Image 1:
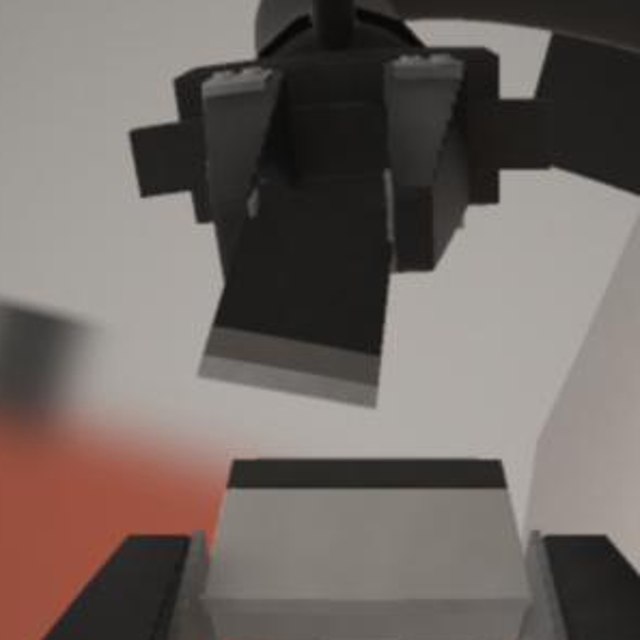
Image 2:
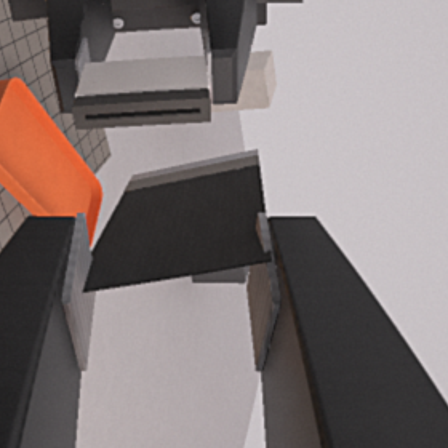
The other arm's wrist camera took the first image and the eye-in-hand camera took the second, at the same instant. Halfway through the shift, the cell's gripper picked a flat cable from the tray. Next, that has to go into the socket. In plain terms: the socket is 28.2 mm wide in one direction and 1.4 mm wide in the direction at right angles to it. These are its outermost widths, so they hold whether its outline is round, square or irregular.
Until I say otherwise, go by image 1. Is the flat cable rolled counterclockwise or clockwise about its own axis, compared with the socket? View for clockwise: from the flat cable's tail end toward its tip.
Counterclockwise
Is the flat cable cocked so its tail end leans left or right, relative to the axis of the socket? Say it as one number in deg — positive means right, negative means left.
3
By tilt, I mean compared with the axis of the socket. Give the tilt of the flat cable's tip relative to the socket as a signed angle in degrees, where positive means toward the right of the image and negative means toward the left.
-3°
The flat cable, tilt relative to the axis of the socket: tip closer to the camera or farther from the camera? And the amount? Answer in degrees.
Farther, 21°
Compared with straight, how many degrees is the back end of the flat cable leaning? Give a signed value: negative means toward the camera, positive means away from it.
-21°
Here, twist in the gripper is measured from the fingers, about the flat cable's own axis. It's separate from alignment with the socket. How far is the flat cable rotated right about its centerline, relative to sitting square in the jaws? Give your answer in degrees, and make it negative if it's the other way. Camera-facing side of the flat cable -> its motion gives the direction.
15
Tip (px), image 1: [286, 392]
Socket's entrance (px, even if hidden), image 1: [367, 479]
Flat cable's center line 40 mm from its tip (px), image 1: [321, 222]
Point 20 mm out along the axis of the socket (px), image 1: [367, 394]
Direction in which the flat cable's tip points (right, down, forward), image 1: [-0.09, 0.87, -0.49]
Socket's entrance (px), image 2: [141, 114]
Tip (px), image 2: [194, 163]
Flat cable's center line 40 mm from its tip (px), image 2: [173, 250]
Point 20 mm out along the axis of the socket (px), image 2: [137, 165]
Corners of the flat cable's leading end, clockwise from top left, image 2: [134, 174], [255, 149], [255, 152], [135, 177]
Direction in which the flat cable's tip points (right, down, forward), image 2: [0.13, -0.36, 0.92]
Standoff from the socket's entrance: 20.6 mm
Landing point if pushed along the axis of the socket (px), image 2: [191, 111]
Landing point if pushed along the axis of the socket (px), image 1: [271, 479]
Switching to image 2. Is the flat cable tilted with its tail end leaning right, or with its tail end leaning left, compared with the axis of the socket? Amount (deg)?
Left, 7°
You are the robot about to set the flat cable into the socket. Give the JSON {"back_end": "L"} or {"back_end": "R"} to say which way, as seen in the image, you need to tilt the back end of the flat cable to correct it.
{"back_end": "R"}
